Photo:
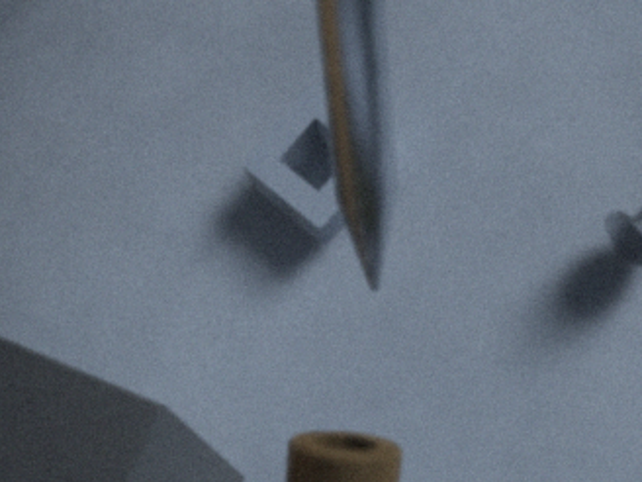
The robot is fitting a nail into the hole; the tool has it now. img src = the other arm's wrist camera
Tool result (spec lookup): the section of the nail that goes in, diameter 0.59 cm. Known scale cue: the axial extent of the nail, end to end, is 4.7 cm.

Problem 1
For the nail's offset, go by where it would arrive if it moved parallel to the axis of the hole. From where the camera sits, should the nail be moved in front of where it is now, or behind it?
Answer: in front

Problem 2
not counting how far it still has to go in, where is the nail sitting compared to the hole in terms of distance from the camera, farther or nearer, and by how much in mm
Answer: farther, 2.1 mm

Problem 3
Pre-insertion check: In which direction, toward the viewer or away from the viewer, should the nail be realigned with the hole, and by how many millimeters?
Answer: Toward the viewer, 2.1 mm

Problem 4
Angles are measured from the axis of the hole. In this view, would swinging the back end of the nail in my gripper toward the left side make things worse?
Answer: Yes

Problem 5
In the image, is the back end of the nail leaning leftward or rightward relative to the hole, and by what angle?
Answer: Leftward, 11°

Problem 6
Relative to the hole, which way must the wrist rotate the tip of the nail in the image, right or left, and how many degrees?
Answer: Left, 11 degrees

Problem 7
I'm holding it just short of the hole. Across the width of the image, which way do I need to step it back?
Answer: To the left.

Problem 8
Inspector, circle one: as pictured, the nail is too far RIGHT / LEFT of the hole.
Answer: Right

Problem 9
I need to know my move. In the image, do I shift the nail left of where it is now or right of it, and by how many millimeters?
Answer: Left of it, 1.5 mm

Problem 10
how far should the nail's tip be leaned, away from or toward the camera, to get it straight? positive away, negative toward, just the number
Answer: -15°

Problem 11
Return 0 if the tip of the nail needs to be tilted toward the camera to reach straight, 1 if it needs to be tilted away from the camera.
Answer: 0
